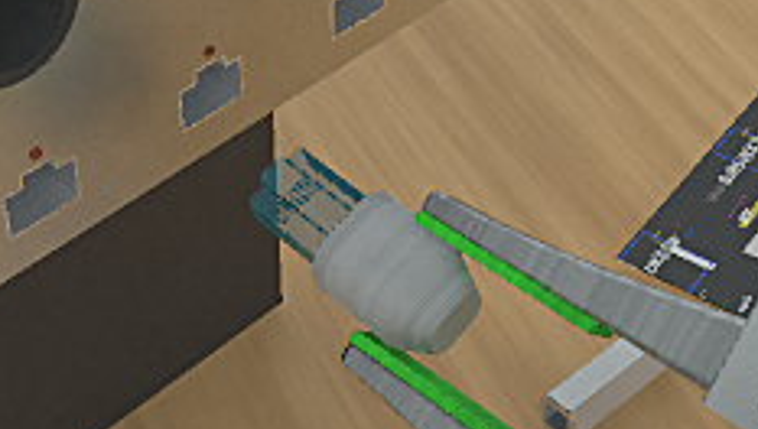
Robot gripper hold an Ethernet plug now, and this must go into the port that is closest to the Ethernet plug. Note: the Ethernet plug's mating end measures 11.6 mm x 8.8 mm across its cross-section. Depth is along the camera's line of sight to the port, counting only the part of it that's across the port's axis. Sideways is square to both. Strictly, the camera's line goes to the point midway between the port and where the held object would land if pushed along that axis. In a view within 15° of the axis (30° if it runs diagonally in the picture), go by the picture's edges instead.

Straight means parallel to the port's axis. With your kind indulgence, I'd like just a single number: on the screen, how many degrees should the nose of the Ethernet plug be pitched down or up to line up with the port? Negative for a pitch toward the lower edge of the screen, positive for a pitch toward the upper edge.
-4°

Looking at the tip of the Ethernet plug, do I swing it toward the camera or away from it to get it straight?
Away

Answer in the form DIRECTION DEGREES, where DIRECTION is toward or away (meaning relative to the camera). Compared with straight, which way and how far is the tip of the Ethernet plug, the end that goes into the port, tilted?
toward 6

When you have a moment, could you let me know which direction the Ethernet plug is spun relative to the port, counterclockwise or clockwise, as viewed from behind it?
Counterclockwise

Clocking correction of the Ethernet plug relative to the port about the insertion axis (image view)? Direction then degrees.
CW 22 deg

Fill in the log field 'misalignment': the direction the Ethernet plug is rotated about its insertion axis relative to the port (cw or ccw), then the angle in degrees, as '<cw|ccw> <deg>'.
ccw 22

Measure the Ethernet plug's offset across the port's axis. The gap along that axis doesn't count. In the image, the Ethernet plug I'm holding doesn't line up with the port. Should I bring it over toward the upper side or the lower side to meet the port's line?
upper
